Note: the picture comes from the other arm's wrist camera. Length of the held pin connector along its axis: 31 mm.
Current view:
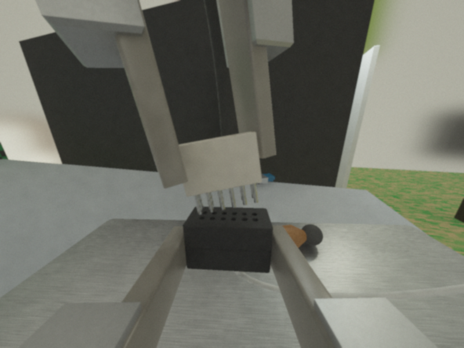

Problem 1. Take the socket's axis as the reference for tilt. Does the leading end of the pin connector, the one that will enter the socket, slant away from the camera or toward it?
away
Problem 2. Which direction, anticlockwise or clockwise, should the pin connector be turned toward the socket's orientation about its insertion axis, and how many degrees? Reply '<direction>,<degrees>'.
clockwise,9
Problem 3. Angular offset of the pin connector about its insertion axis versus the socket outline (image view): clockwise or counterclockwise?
counterclockwise
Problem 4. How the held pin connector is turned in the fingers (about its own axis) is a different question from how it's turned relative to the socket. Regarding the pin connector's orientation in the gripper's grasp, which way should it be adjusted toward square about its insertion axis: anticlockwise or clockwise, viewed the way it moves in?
Anticlockwise
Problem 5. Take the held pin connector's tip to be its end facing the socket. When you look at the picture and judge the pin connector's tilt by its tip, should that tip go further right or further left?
The tip should go further left.
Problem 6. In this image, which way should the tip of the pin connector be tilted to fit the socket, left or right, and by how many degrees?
Left, 10 degrees
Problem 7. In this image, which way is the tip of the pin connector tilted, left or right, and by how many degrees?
Right, 10 degrees
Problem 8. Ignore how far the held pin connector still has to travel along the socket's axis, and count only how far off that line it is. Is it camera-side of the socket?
Yes.
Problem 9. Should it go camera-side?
No.
